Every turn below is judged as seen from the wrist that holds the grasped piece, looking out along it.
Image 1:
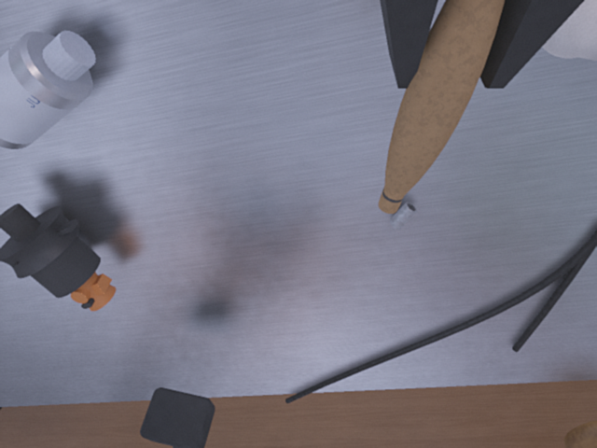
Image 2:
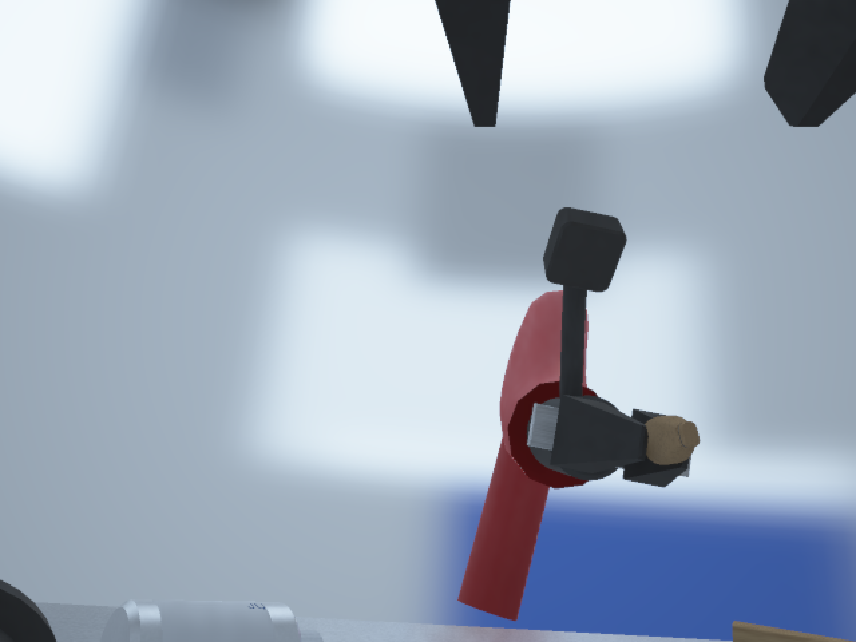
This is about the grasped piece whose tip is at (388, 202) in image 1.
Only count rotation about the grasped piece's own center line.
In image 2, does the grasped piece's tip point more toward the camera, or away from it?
Toward
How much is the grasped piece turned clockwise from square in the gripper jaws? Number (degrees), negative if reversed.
19
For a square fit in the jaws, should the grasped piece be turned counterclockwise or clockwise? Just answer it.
Counterclockwise
